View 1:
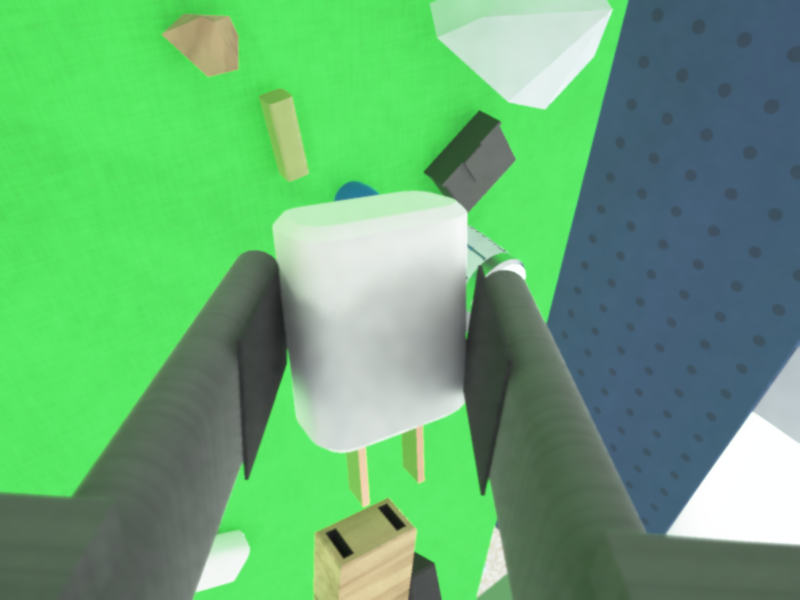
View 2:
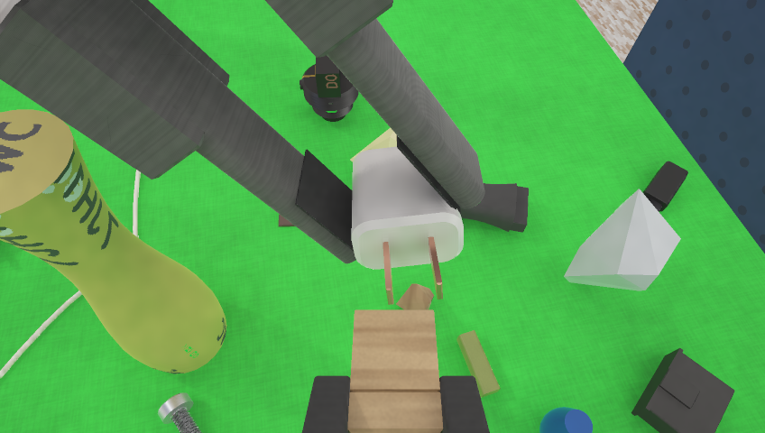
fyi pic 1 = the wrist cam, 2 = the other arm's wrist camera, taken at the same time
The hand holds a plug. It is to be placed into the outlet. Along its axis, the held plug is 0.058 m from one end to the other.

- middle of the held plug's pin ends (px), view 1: (386, 486)

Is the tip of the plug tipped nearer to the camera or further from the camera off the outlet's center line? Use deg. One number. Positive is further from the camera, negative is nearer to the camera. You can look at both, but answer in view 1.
-4

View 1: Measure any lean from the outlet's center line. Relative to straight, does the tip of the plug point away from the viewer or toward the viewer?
toward

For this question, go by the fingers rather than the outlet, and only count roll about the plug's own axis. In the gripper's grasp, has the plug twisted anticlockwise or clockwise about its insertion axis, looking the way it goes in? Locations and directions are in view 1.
Anticlockwise

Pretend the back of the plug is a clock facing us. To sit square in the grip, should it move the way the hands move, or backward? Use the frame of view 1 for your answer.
It should move the way the hands move, 30°.
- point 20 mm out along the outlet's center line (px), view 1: (372, 453)

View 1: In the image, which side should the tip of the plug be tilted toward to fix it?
Left

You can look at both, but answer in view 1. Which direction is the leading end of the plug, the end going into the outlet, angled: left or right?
right
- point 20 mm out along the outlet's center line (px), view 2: (393, 254)
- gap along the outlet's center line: 8 mm
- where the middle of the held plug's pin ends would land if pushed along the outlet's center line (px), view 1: (384, 514)

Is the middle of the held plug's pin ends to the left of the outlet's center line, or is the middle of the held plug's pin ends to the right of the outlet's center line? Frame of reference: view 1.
right

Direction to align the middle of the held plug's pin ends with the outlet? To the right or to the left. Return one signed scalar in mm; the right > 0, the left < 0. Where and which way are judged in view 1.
-3

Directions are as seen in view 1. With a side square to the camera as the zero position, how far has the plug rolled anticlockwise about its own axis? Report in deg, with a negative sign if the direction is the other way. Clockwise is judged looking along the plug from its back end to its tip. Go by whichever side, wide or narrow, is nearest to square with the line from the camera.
27
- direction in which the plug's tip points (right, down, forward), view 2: [0.05, 0.64, -0.77]
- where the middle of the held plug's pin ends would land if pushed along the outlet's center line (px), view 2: (416, 323)
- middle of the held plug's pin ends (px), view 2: (414, 294)

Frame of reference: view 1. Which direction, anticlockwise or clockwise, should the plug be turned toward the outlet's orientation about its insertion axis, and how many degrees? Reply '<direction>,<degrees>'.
anticlockwise,6

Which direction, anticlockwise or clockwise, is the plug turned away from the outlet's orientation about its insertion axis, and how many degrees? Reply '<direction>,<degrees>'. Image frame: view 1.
clockwise,6
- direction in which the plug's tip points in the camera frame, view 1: [0.04, 0.93, 0.37]
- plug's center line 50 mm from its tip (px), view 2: (400, 180)

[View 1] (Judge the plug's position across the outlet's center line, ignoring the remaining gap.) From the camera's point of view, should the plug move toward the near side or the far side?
Toward the near side.

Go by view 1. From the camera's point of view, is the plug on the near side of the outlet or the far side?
The far side.
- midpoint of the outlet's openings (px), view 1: (366, 529)
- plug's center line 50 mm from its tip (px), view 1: (373, 252)
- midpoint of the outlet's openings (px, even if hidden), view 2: (394, 320)
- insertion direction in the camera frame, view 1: [-0.08, 0.90, 0.44]

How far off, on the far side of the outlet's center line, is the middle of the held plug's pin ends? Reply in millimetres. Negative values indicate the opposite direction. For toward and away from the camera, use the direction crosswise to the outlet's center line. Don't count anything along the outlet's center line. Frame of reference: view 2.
2

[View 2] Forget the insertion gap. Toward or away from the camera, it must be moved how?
Toward the camera
